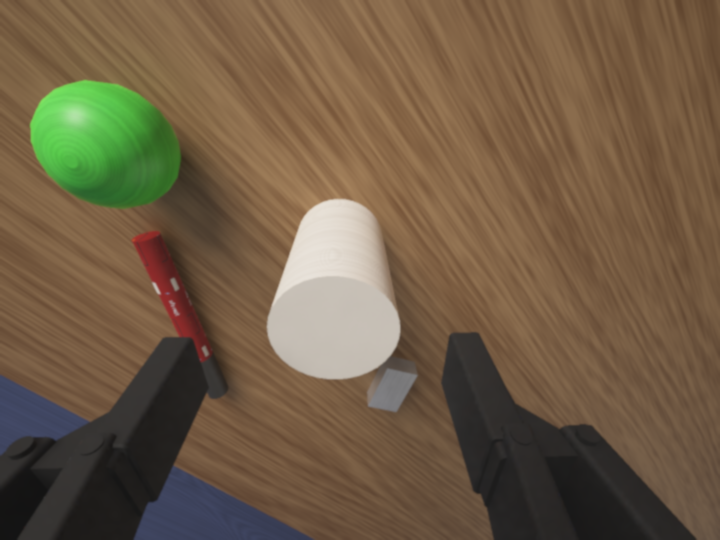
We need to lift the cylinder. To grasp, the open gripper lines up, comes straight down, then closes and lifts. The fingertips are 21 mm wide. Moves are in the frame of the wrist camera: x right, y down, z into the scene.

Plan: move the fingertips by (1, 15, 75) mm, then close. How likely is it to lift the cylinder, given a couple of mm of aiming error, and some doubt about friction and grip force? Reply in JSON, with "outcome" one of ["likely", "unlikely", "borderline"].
{"outcome": "unlikely"}

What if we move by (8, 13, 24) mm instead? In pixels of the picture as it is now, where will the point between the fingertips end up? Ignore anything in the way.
(349, 378)

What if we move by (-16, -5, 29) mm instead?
(294, 329)

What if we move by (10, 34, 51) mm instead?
(356, 402)

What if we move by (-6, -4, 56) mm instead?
(324, 323)
